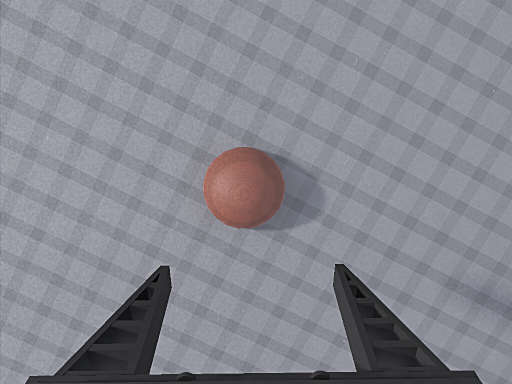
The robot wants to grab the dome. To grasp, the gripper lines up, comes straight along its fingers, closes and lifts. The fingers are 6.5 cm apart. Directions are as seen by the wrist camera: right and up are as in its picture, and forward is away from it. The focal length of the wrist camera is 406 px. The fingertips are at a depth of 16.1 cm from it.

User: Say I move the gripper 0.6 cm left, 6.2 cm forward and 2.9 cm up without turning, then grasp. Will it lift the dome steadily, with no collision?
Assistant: No.

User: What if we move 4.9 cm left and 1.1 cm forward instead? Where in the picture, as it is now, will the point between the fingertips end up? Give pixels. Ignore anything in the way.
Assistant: (137, 270)

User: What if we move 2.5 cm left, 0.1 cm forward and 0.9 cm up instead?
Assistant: (189, 253)

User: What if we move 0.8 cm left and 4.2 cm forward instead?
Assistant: (237, 258)
